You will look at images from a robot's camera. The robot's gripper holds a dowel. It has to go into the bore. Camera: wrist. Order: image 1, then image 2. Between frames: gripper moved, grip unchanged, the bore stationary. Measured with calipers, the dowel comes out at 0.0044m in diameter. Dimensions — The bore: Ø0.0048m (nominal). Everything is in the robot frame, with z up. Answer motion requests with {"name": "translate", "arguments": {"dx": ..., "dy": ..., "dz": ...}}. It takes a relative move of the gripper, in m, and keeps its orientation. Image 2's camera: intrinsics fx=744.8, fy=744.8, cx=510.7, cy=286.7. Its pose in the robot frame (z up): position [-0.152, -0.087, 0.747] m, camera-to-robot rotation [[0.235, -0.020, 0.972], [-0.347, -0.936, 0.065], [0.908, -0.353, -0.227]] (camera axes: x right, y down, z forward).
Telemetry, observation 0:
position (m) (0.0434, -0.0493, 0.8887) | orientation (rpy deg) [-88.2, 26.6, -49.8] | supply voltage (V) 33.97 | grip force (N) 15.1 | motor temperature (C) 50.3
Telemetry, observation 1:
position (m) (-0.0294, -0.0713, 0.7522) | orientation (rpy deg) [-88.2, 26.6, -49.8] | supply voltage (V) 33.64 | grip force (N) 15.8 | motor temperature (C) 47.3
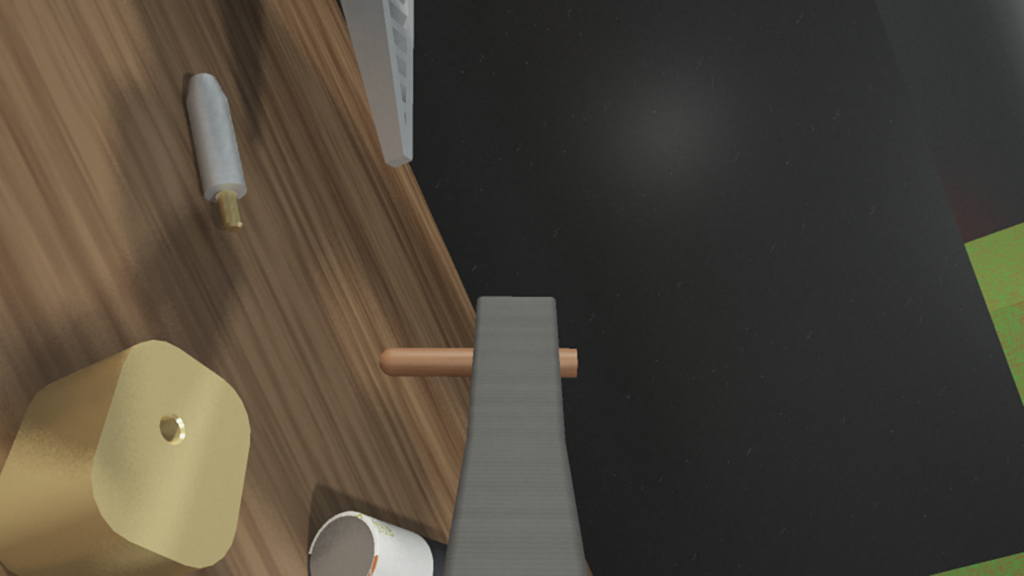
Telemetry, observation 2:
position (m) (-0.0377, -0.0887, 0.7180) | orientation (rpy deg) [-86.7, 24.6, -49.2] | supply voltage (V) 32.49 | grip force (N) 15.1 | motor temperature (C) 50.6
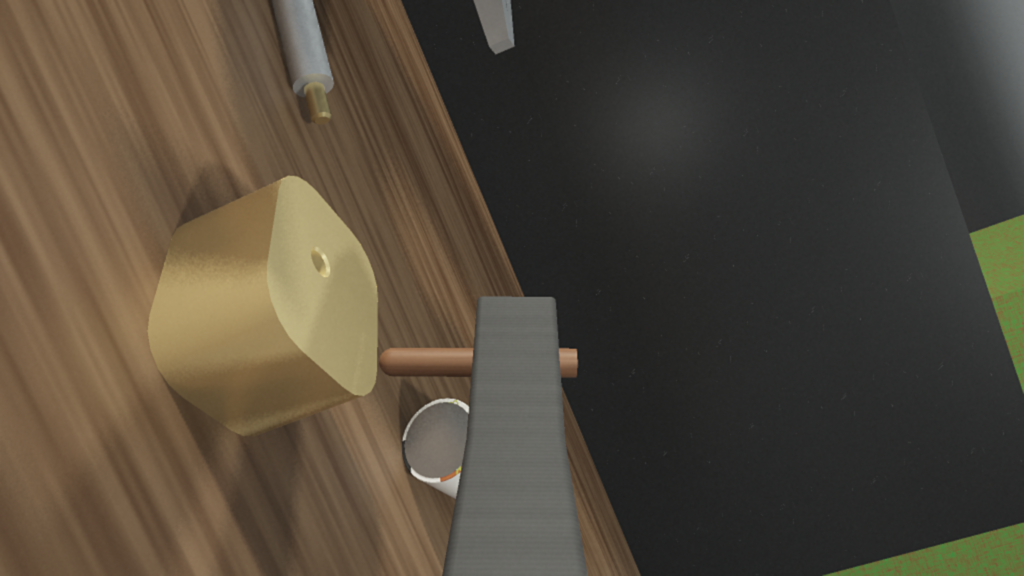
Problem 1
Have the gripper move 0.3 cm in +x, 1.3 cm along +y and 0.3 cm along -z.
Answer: {"name": "translate", "arguments": {"dx": 0.0030, "dy": 0.0130, "dz": -0.0030}}

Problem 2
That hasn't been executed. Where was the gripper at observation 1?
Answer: (-0.0294, -0.0713, 0.7522)

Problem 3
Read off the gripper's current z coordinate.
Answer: 0.7180 m
